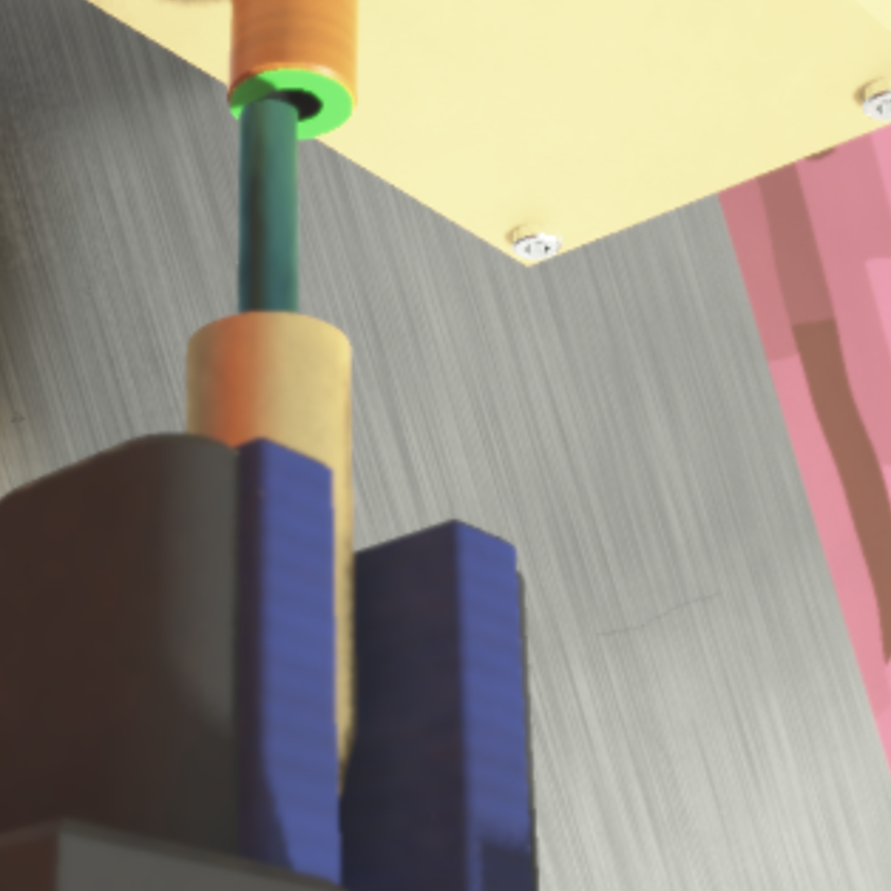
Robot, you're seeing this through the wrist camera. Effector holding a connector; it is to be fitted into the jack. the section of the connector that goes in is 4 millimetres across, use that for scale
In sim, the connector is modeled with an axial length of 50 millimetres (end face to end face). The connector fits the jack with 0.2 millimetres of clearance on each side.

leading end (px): [268, 109]
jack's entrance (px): [292, 104]
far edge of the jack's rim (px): [291, 121]
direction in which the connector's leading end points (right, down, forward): [0.00, -0.93, 0.36]
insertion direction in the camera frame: [0.03, -0.93, 0.36]
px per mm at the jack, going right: 14.7
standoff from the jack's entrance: 1.6 mm
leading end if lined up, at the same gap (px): [291, 124]
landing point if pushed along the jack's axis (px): [268, 89]
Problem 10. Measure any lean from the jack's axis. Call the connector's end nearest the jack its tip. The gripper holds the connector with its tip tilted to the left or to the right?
The tip is tilted to the left.
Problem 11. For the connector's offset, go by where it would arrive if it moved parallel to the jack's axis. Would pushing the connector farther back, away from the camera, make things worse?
No
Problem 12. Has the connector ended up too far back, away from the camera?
No
